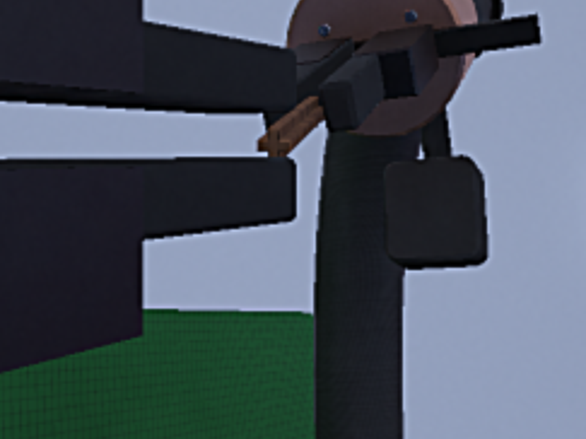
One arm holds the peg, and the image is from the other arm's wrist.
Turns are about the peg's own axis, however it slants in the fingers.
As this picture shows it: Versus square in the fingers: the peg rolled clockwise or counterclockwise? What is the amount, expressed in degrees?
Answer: Clockwise, 9°

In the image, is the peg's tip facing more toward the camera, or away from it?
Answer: Toward

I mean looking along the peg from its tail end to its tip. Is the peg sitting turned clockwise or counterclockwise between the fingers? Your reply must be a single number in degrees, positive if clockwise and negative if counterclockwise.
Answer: -9

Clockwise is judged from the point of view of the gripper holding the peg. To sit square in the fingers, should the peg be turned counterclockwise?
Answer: No
